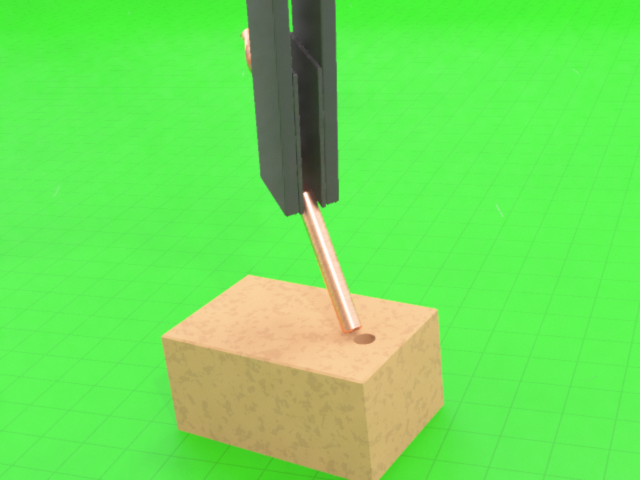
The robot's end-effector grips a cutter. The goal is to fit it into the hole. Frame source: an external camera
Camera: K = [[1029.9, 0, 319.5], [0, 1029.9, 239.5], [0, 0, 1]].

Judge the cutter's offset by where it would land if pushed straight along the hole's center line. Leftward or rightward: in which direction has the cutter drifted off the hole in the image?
Leftward

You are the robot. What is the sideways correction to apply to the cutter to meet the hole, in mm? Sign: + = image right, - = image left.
+2.2 mm

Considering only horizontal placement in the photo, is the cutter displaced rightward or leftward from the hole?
It's displaced leftward.

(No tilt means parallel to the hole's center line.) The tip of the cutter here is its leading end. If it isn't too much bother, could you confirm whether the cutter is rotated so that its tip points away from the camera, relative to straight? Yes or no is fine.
No

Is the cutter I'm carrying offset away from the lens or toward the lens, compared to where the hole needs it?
It's offset away from the lens.

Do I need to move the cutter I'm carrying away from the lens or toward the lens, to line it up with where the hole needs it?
I need to move it toward the lens.

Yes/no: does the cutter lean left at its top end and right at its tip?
yes

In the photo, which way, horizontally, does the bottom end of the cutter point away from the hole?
Right
